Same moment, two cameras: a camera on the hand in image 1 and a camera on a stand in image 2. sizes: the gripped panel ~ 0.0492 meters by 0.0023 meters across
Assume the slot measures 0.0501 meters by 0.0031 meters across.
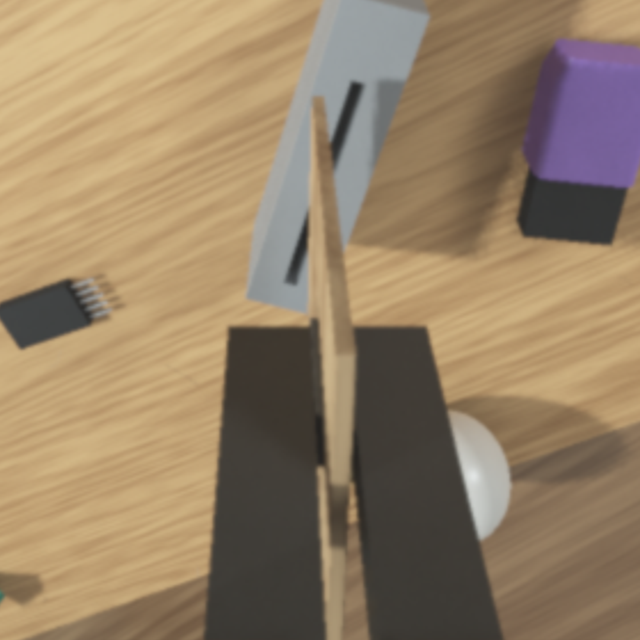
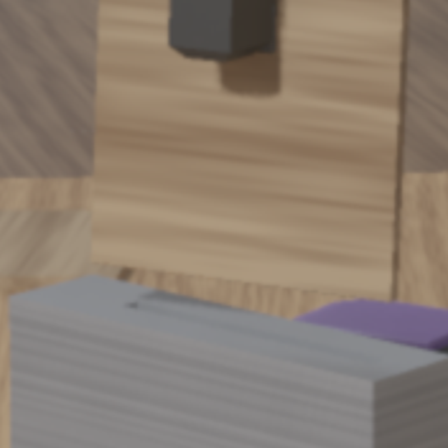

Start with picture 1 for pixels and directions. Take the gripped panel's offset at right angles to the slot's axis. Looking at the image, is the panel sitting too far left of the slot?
Yes
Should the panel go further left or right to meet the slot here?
right
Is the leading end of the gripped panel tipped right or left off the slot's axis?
Left
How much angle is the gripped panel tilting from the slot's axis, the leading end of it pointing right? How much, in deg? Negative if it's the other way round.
-2
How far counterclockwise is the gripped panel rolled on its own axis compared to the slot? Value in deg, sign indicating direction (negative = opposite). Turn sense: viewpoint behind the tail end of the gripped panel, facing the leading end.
15
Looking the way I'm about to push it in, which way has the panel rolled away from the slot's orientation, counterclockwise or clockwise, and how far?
Counterclockwise, 15°.
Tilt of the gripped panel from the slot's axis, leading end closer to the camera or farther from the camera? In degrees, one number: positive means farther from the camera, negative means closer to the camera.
-1
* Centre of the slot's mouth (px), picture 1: [322, 188]
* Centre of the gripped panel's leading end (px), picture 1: [315, 208]
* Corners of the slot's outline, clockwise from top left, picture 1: [351, 80], [366, 84], [297, 286], [283, 282]
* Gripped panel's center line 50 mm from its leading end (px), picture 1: [332, 428]
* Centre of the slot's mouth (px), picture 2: [251, 331]
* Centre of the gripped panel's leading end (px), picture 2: [242, 281]
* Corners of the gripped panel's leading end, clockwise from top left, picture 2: [90, 262], [98, 260], [397, 300], [390, 303]
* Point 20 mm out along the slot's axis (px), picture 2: [251, 199]
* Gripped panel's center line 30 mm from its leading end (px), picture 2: [249, 80]
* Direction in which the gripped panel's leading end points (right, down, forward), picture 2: [-0.06, 0.99, 0.11]
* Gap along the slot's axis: 8 mm
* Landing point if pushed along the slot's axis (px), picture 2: [242, 333]
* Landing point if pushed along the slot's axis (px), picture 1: [315, 186]
